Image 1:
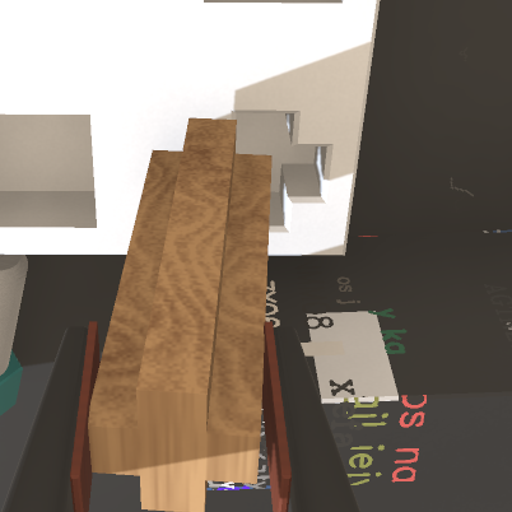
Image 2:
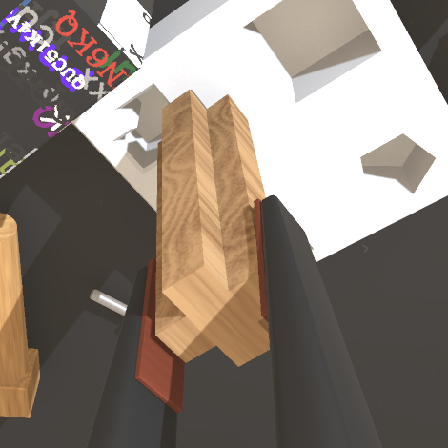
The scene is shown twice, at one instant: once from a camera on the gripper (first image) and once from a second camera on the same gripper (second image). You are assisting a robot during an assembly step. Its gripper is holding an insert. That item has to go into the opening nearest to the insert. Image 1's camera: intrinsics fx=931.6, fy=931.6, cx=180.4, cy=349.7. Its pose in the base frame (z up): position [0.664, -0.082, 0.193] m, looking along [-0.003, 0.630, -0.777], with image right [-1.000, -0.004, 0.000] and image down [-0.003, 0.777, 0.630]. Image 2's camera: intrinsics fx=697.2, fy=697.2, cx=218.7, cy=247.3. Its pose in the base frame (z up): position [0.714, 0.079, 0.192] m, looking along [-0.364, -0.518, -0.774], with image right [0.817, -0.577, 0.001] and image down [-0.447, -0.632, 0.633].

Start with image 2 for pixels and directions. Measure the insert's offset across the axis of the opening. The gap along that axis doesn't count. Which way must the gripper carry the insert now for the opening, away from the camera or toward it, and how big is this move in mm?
Away from the camera, 4.5 mm.

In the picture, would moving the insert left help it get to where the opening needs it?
Yes

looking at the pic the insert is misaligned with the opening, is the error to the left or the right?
to the right

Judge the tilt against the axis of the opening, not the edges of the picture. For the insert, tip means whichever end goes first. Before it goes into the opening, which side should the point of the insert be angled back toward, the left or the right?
It should be angled back toward the right.

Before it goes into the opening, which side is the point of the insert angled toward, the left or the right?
It's angled toward the left.

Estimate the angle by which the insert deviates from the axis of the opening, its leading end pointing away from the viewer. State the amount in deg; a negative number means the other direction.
+4

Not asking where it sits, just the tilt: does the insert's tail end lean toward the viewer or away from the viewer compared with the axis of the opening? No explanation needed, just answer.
Toward
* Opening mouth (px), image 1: (261, 174)
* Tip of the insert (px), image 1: (211, 173)
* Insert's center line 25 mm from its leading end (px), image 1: (201, 245)
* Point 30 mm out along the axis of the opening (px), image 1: (273, 256)
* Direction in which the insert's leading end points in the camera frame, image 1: [0.09, -0.64, 0.76]
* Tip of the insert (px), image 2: (202, 131)
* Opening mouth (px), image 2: (165, 133)
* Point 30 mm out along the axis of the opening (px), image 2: (158, 197)
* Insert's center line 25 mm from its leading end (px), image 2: (207, 178)
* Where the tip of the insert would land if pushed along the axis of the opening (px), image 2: (202, 122)
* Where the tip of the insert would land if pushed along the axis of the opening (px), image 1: (210, 161)
